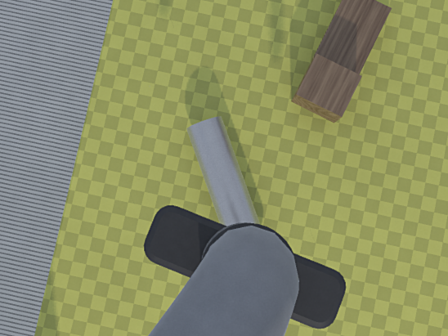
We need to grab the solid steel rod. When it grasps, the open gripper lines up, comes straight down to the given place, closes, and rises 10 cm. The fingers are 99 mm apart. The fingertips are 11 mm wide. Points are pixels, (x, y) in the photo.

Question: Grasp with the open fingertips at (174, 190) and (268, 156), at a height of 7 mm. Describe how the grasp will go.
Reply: It's held firmly, and lifts cleanly.
